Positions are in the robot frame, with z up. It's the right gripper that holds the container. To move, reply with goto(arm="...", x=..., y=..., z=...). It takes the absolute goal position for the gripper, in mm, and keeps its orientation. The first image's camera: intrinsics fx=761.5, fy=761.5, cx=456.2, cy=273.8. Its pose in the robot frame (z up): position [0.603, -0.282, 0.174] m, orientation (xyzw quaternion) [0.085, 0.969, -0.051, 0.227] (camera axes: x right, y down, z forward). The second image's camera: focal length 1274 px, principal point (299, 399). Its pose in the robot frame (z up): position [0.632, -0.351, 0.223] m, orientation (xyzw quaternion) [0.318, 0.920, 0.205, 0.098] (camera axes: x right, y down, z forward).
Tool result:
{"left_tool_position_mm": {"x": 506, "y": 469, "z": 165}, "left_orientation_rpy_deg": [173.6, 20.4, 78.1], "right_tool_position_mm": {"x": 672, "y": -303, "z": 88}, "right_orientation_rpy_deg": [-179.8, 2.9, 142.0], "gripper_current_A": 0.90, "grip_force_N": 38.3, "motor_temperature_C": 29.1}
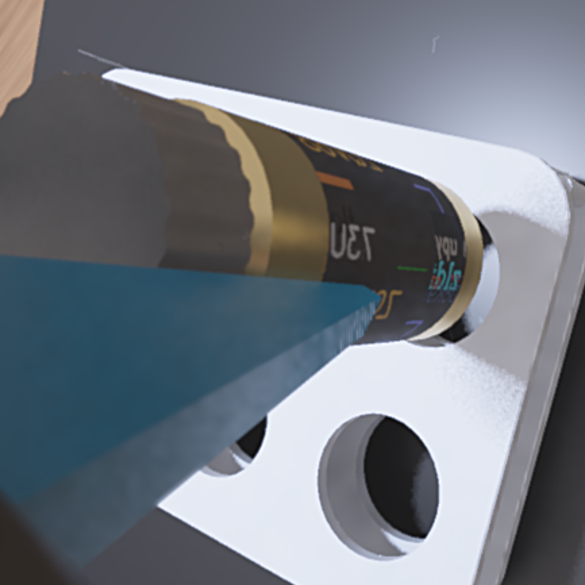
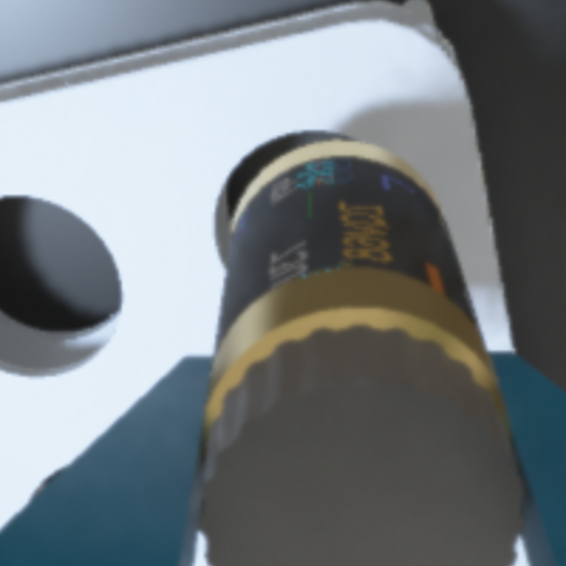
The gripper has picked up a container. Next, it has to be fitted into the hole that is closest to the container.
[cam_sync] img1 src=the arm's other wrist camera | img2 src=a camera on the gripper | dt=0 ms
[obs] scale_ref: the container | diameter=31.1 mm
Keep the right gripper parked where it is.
goto(arm="right", x=672, y=-303, z=88)

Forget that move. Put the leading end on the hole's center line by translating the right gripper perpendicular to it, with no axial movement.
goto(arm="right", x=678, y=-302, z=88)
